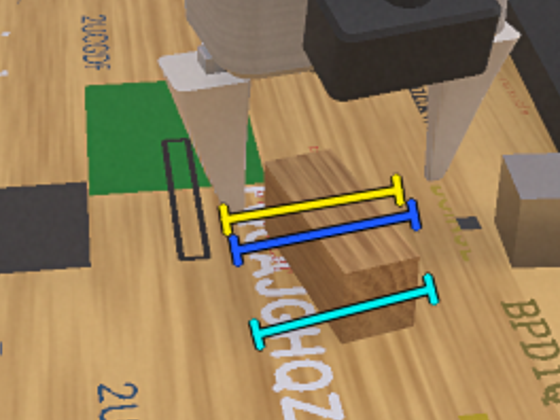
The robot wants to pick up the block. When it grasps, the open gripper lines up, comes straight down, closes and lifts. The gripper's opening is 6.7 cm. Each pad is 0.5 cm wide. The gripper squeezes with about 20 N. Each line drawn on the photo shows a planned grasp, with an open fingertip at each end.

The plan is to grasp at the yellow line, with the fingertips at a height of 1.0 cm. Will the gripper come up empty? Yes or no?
No
